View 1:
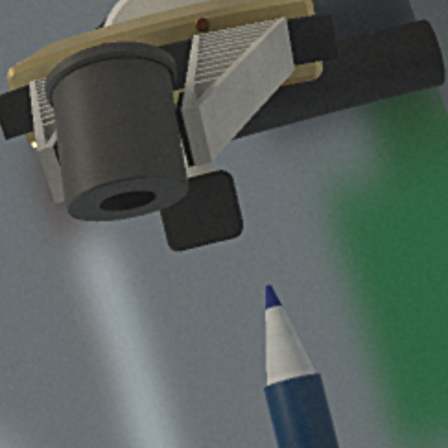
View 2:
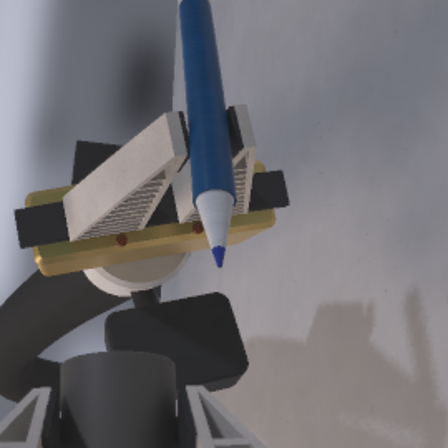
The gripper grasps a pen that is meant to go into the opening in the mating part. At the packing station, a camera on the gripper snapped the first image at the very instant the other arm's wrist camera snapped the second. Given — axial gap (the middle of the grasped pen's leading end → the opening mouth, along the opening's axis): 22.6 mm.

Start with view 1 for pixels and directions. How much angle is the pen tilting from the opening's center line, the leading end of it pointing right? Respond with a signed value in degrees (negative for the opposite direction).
-1

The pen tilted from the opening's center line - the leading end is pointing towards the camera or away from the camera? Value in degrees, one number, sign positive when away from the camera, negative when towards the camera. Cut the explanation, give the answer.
7

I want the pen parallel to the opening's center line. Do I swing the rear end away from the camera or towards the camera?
Away
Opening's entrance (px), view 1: [127, 201]
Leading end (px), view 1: [268, 285]
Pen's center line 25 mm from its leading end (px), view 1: [300, 414]
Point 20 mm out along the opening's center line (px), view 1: [144, 299]
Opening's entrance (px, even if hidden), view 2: [118, 365]
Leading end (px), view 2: [219, 266]
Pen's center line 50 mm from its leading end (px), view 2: [206, 112]
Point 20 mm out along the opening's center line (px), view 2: [116, 279]
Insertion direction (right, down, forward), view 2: [0.02, 0.96, -0.29]
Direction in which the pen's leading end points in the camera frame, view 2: [-0.02, 0.91, -0.41]
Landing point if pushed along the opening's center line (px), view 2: [226, 363]
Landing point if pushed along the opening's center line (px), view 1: [246, 173]

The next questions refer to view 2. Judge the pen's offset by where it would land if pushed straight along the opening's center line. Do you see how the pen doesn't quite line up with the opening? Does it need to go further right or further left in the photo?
It needs to go further left.

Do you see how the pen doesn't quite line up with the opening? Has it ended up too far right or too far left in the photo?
It's ended up too far right.
